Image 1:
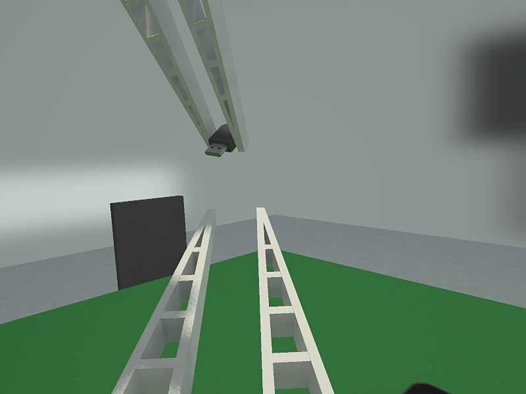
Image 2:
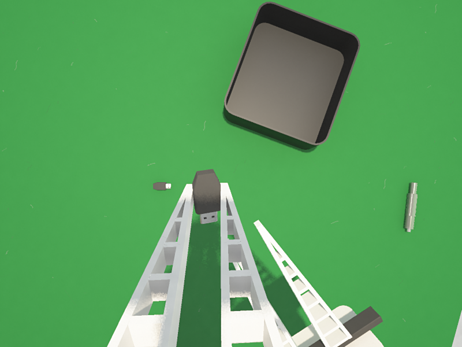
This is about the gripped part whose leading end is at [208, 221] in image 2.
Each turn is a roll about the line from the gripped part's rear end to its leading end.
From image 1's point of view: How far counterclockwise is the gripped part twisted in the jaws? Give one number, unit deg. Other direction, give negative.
-13
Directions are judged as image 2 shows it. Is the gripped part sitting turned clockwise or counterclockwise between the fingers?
Counterclockwise
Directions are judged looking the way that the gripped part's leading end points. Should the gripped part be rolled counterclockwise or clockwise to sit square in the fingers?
Clockwise
